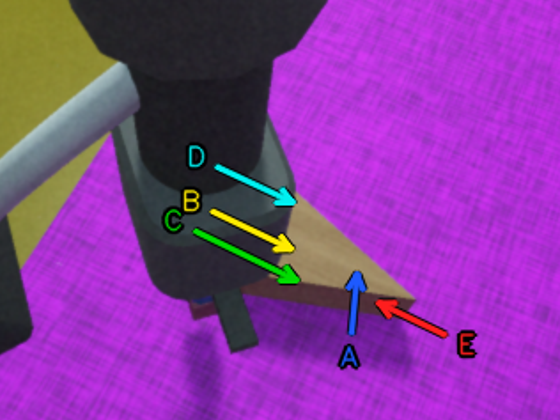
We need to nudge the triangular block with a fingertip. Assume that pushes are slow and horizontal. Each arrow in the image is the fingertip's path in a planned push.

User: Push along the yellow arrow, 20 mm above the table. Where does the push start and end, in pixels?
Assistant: From (212, 211) to (291, 249)

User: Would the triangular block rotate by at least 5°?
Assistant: No
